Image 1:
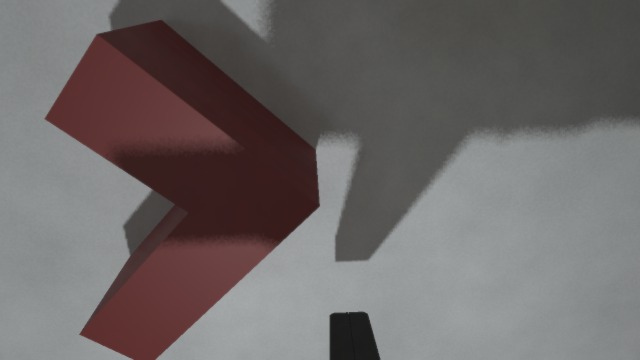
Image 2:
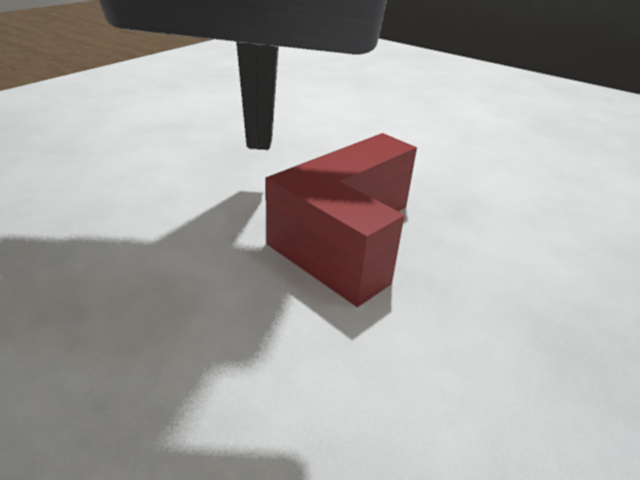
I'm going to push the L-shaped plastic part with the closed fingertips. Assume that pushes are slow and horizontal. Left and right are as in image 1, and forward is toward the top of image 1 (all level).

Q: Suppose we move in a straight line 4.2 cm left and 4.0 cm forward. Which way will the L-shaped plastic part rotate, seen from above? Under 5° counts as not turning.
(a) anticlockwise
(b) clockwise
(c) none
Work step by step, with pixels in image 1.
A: The push goes from (347, 321) to (187, 215).
In image 1, it goes mostly left.
The center of mass is at (196, 202). Projected to the push's height, it's at (189, 216).
The push's line passes through the center of mass.
Pushing left, through the center of mass, slides it with almost no turn.
Answer: c
